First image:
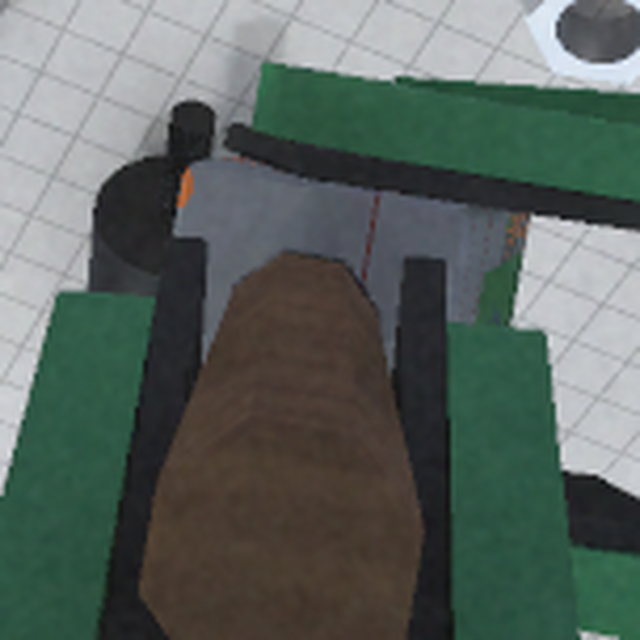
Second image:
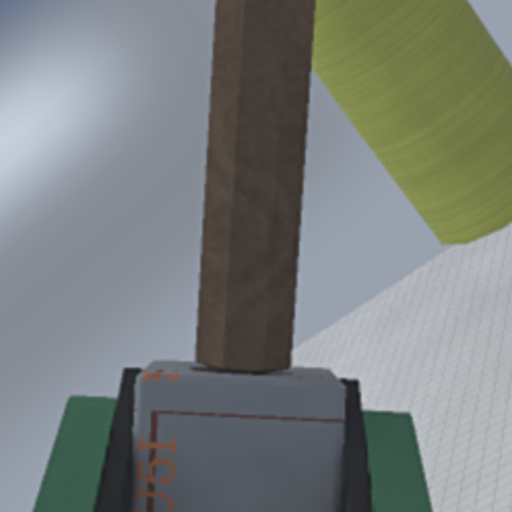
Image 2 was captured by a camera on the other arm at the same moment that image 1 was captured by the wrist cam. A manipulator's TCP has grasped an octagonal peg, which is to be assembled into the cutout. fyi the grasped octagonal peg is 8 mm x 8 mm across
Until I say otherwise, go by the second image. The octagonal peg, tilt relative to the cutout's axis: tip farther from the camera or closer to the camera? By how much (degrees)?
farther, 9 deg
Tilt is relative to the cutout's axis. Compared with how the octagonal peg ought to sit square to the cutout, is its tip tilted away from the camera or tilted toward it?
Away from the camera
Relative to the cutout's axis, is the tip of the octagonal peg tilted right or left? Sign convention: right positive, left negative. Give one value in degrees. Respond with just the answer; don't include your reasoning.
-1
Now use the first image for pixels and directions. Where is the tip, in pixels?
(300, 329)
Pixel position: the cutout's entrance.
(301, 330)
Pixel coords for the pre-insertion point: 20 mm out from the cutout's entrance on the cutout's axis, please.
(233, 363)
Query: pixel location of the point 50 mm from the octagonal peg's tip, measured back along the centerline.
(289, 455)
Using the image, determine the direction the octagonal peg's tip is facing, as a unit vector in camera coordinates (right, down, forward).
[0.04, 0.03, 1.00]
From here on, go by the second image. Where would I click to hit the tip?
(243, 362)
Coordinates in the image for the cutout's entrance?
(241, 370)
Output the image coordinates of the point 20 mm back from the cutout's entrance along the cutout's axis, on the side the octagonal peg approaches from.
(252, 131)
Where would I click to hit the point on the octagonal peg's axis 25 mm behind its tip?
(261, 61)
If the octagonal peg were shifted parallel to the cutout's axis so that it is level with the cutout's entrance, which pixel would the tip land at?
(242, 370)
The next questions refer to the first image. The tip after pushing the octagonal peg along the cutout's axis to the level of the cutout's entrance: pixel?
(302, 328)
